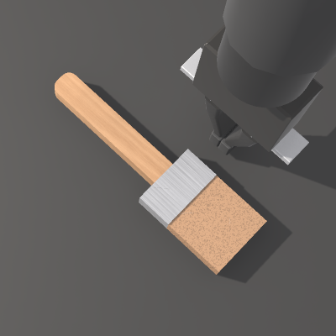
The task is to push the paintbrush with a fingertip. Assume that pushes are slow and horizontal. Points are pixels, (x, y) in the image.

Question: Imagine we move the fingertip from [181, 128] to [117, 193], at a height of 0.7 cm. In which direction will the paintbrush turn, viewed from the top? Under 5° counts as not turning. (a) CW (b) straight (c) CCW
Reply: c
